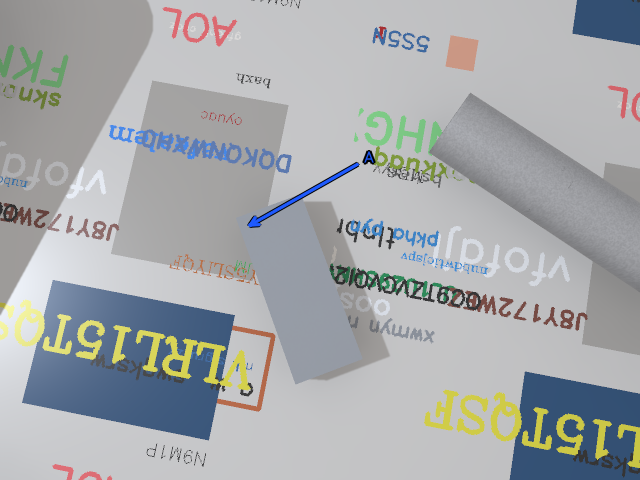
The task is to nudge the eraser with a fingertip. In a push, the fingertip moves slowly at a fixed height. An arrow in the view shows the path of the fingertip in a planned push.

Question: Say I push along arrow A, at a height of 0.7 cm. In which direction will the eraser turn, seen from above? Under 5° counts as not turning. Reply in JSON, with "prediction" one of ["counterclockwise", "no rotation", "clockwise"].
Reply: {"prediction": "counterclockwise"}
